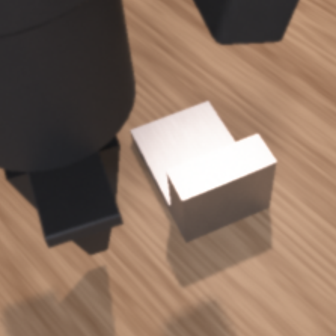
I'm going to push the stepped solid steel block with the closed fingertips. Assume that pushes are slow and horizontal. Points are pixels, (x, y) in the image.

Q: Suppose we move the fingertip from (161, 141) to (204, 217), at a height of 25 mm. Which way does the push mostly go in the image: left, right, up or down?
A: down

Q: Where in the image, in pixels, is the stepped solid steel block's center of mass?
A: (207, 175)

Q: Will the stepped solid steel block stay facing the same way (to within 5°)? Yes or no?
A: No
